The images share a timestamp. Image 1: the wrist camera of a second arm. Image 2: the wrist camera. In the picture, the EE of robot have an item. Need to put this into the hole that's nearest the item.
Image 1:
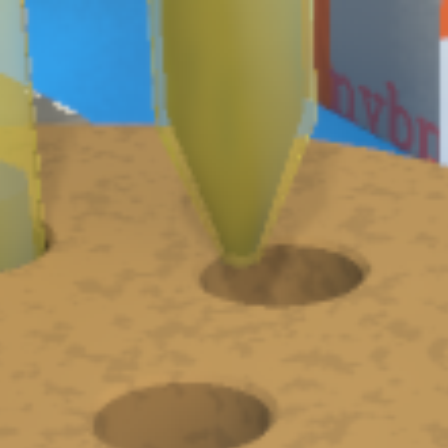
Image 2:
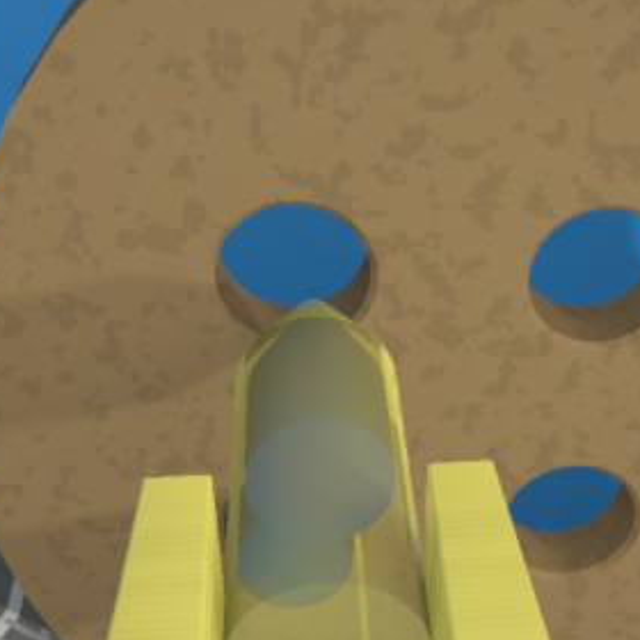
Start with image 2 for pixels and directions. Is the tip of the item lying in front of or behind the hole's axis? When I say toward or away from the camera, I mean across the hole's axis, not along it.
behind
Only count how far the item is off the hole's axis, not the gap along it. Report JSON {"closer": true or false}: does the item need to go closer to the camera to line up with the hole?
{"closer": true}
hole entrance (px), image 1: (281, 270)
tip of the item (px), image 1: (240, 258)
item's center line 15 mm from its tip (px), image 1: (233, 82)
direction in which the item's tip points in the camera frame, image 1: [0.02, 0.80, 0.59]
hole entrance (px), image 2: (293, 278)
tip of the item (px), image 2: (313, 315)
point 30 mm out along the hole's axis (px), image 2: (297, 476)
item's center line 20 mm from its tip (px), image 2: (319, 442)
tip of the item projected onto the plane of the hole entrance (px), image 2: (312, 307)
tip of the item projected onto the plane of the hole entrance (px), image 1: (241, 275)
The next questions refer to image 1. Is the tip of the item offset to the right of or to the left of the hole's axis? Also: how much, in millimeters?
left, 3 mm
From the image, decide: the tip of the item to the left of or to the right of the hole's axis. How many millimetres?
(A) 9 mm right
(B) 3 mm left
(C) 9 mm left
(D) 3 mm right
B
